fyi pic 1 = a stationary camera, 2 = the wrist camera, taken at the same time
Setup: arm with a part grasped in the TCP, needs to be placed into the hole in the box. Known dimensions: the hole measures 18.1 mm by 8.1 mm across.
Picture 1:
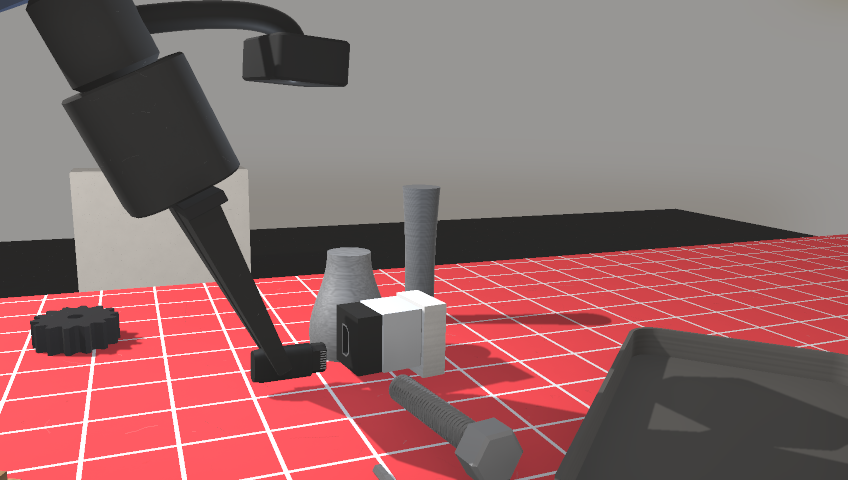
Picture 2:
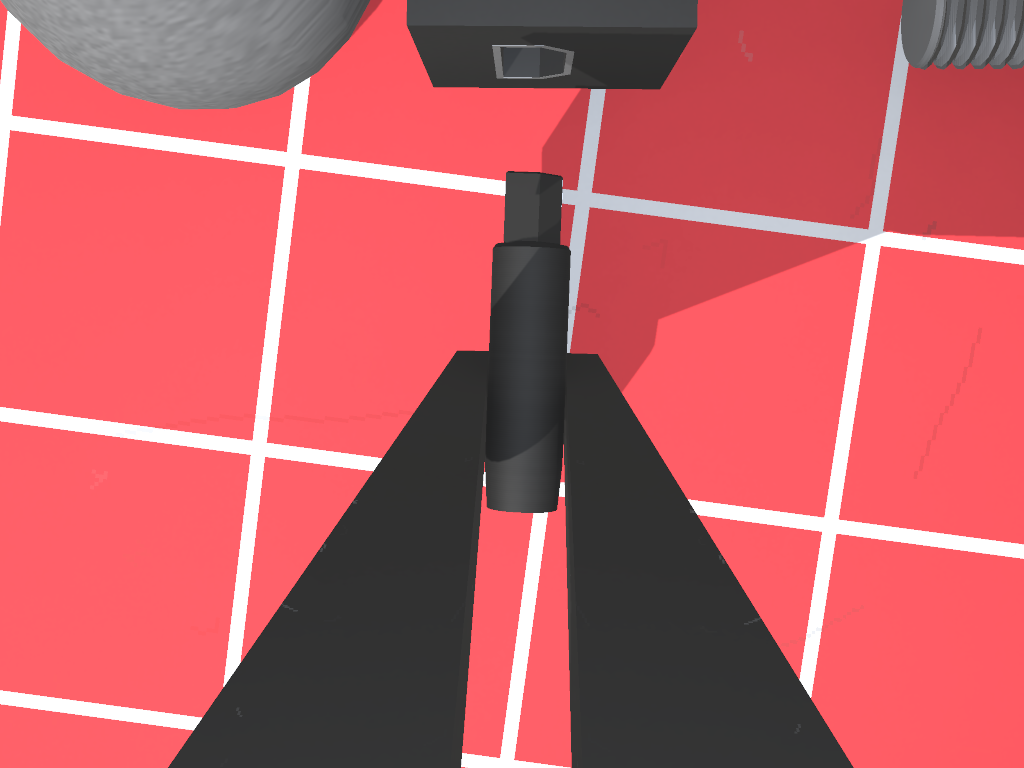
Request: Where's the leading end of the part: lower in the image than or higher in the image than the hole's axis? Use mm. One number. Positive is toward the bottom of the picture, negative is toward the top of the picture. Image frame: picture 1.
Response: 8
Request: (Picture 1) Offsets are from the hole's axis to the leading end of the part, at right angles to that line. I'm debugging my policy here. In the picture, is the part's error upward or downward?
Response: Downward
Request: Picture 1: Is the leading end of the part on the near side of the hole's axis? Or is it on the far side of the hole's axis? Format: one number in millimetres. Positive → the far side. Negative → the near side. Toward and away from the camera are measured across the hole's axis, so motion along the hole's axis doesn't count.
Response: 3
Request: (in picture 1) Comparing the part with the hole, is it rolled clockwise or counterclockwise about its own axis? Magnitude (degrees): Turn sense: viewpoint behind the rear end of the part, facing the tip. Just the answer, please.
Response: 0.0°
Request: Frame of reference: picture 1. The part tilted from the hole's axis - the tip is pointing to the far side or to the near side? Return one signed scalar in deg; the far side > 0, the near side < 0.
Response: -0.7
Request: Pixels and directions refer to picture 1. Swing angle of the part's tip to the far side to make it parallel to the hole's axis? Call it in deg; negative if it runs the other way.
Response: 0.7
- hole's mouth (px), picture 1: (345, 340)
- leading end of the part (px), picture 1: (324, 357)
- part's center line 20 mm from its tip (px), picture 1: (292, 361)
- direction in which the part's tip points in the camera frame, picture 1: [0.88, -0.05, 0.47]
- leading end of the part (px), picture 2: (534, 181)
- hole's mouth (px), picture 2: (533, 63)
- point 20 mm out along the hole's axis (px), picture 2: (531, 220)
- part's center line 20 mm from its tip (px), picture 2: (528, 328)
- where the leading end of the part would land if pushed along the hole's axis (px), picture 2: (535, 76)
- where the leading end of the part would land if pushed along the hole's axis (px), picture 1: (345, 353)
